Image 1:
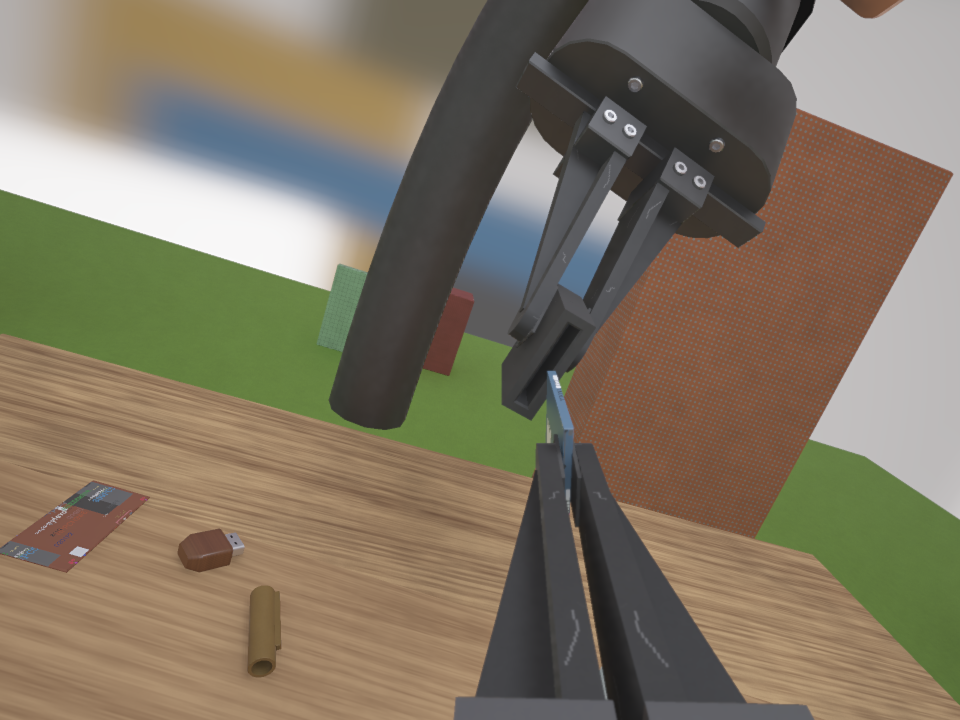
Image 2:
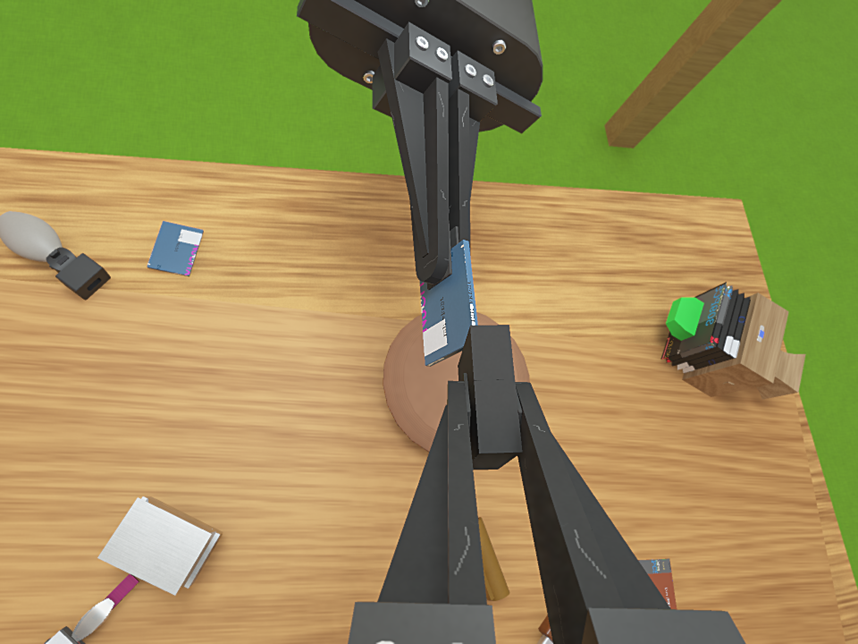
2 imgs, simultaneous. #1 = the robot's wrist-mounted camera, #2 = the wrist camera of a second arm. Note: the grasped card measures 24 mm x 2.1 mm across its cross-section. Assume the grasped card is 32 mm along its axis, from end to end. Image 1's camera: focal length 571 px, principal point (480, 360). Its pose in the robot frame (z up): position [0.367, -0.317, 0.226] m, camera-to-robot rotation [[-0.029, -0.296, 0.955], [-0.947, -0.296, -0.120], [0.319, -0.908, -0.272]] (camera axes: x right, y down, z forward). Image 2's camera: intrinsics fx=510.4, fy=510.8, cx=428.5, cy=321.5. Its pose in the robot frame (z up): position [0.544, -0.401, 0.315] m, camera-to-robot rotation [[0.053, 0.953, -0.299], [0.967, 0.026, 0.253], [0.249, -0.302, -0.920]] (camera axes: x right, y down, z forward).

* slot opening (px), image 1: (547, 367)
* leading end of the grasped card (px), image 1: (550, 411)
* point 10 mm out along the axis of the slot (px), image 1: (550, 382)
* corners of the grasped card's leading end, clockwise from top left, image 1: (547, 370), (555, 370), (552, 450), (545, 450)
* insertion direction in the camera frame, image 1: [0.04, -0.36, 0.93]
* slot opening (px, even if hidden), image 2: (480, 347)
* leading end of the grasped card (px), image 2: (450, 355)
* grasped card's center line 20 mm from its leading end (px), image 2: (445, 292)
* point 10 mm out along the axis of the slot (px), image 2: (478, 313)
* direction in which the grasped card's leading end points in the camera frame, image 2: [0.07, 0.93, -0.37]
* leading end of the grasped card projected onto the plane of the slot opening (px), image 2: (451, 359)
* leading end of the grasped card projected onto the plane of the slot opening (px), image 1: (549, 409)

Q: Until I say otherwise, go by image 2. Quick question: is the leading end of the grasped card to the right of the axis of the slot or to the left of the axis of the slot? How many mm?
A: left, 8 mm

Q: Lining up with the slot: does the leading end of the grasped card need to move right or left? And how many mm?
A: right, 8 mm

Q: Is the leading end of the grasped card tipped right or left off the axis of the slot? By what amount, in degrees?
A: right, 2°

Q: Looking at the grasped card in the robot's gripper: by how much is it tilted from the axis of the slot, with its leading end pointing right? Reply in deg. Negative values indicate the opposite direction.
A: +2

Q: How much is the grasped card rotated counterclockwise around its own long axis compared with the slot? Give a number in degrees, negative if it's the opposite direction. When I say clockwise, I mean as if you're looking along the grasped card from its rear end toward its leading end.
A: +31

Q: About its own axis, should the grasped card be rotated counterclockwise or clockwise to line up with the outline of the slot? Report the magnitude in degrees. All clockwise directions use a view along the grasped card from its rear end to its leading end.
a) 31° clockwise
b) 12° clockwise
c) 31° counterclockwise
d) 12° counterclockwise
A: a

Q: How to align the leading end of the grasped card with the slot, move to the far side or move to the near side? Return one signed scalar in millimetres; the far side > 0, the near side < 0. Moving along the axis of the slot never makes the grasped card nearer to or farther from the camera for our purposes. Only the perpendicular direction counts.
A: -9
